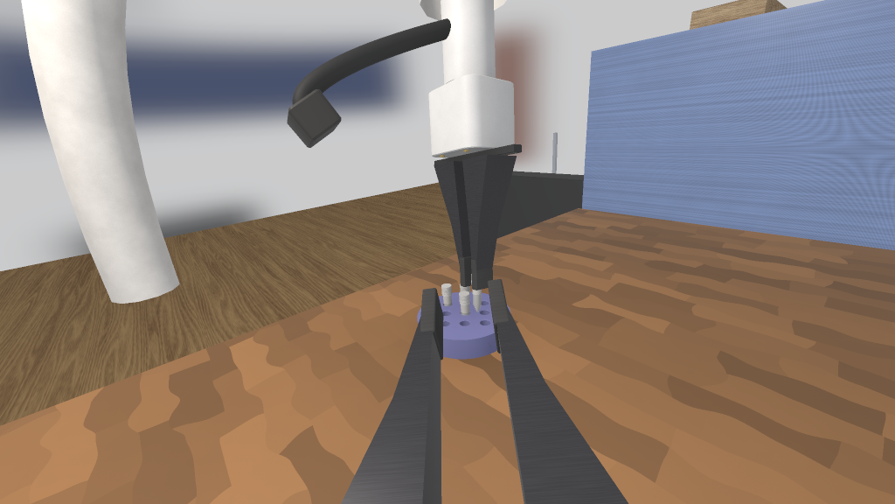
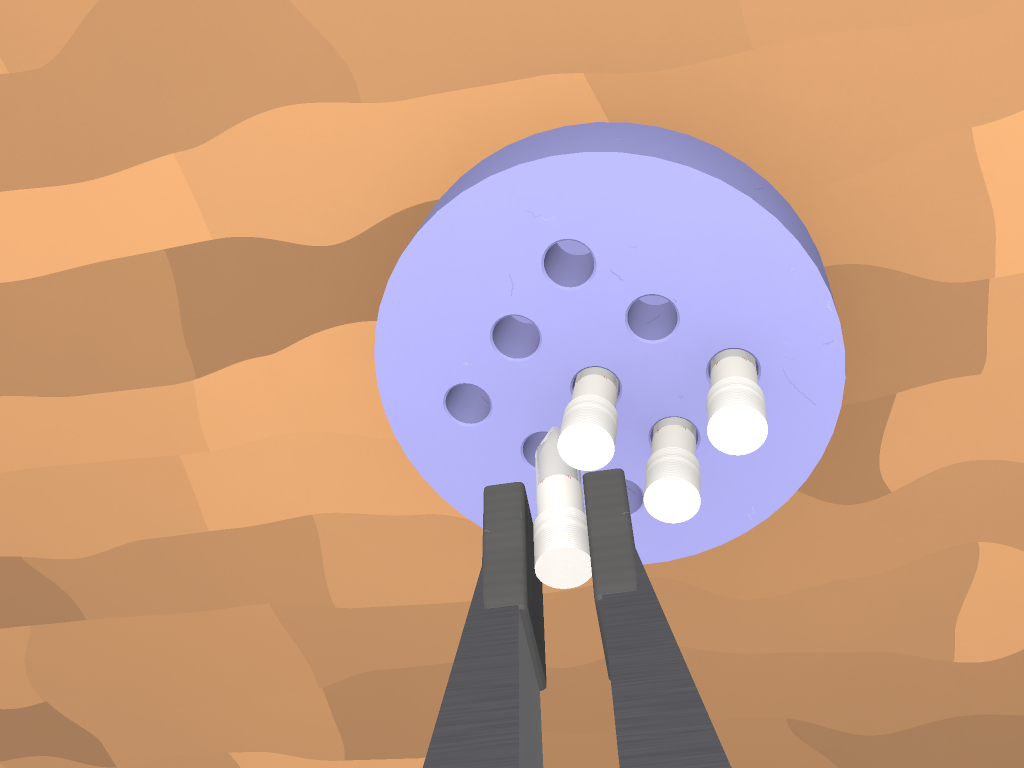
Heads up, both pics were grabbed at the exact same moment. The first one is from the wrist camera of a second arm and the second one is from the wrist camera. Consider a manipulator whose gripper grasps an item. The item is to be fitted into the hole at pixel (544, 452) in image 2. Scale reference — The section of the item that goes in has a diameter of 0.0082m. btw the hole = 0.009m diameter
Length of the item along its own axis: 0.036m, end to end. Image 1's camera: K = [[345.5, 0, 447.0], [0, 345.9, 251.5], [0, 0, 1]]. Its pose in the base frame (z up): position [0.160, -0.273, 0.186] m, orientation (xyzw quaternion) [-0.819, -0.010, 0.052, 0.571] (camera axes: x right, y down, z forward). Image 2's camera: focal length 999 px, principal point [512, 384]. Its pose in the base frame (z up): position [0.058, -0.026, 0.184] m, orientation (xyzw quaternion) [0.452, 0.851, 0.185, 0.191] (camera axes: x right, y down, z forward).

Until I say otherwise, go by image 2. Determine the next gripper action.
Swing the item's tail end 10.5° left and 5.0° to the near side, pivoting on its leading end. Move the item 1 mm left and 7 mm to the far side. Then push it straight in.
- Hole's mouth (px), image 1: [484, 312]
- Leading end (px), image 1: [477, 311]
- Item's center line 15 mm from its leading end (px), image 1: [477, 296]
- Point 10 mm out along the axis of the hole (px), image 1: [484, 302]
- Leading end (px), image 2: [555, 430]
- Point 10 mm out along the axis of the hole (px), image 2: [538, 481]
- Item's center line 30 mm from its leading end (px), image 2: [562, 541]
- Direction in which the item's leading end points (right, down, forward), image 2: [-0.01, -0.59, 0.81]
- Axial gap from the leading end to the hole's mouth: 2 mm
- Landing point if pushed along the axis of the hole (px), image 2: [556, 426]
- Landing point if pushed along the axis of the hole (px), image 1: [477, 313]
